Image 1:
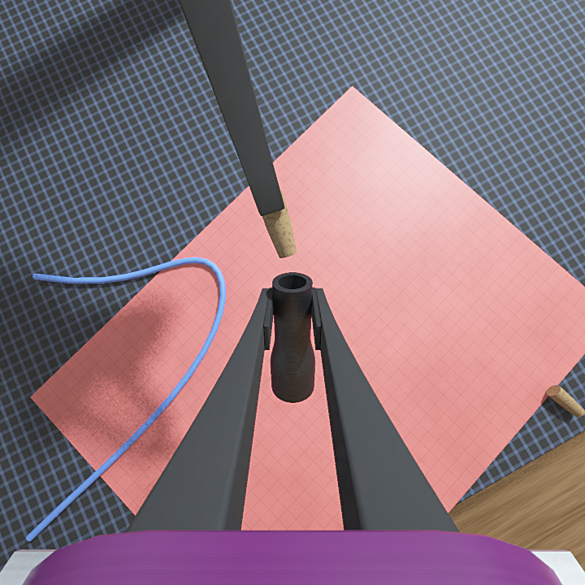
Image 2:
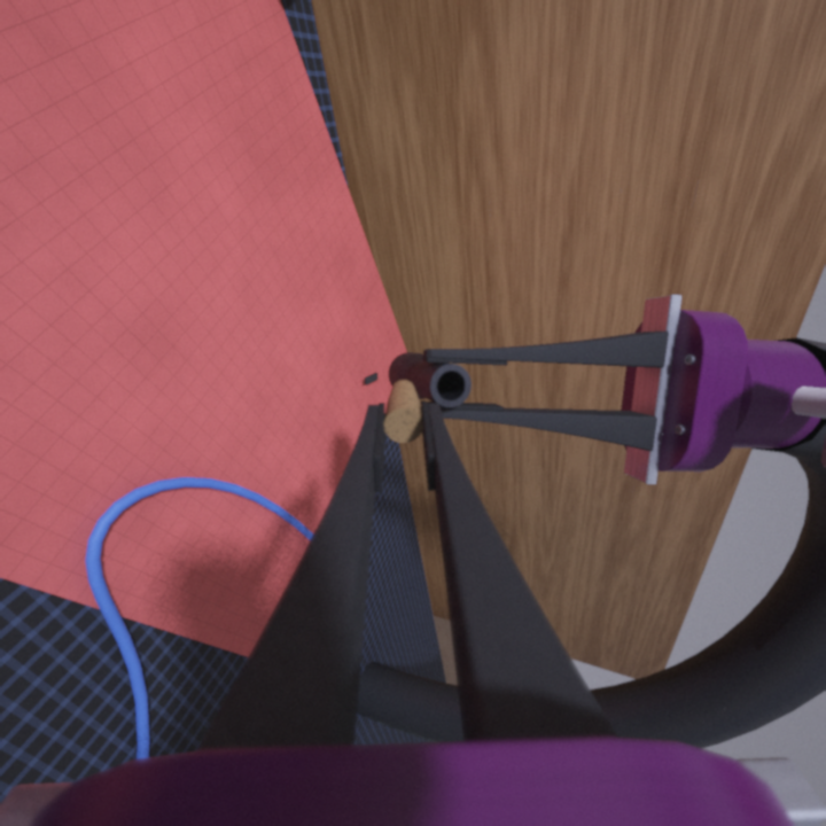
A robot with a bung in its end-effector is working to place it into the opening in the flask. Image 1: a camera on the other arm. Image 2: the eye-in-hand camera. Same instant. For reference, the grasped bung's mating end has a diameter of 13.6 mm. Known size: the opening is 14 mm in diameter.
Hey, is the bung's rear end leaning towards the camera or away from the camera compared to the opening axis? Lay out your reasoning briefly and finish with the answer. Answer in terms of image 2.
Tip at (403, 390)
30 mm back along its center line: (403, 421)
If it were straight, that would be at (423, 399)
The difference has a component of 9.3 px towards the camera
At about 2.56 px/mm, that's 9.3 / 2.56 = 3.6 mm
Its rear end leans asin(3.6 / 30) = 7° that way, so its tip points away from the camera
Answer: Towards

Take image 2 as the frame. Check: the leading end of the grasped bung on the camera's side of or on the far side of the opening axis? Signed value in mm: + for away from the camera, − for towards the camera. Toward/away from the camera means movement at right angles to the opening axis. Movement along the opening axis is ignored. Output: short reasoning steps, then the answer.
Image 2: tip at (403, 390), opening at (451, 385)
Image 1: tip at (287, 254), opening at (292, 281)
Let g be the gap along the axis, d the offset away from image 2's camera, and s the offset downward in image 2
s ≈ 9.2 mm
In image 2 it looks -19.5 mm out along the axis: 0.36 g + 0.93 d - 0.06 s = -19.5
In image 1 it looks 14.9 mm out along the axis: 0.86 g - 0.48 d + 0.15 s = 14.9
Solving: g = 3.6 mm, d = -21.8 mm
Answer: -21.8

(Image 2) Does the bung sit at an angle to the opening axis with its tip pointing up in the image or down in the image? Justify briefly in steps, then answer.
Tip at (403, 390)
30 mm back along its center line: (403, 421)
If it were straight, that would be at (423, 399)
The difference has a component of 27.2 px down in the image
At about 2.68 px/mm, that's 27.2 / 2.68 = 10.1 mm
Its rear end leans asin(10.1 / 30) = 20° that way, so its tip points up in the image
Answer: Up
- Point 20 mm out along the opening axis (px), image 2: (468, 390)
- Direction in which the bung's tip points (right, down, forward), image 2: [-0.03, -0.43, 0.90]
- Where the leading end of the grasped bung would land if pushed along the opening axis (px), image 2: (401, 390)
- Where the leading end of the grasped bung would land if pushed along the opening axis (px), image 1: (288, 260)

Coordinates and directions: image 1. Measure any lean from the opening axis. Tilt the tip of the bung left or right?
Left
